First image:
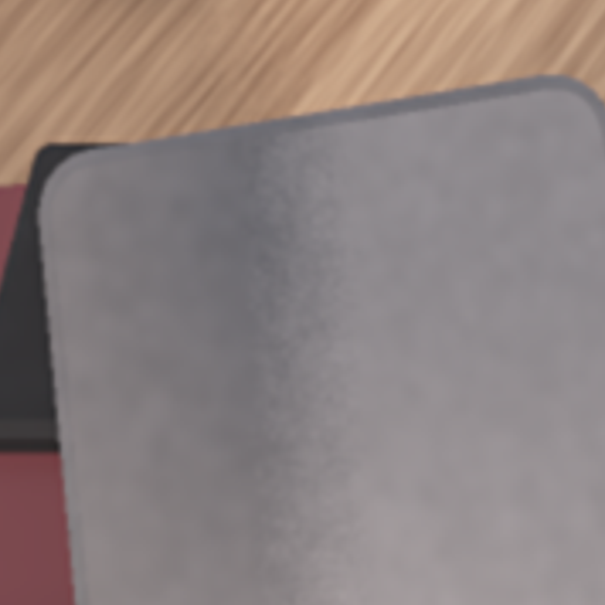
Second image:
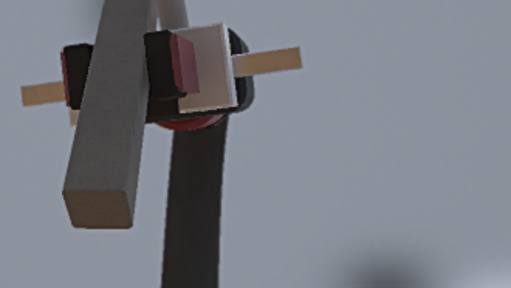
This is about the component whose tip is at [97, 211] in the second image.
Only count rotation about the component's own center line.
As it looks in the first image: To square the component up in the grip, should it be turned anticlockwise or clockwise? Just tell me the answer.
clockwise
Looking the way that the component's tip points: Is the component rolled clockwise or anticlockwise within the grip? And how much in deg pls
anticlockwise, 9 degrees
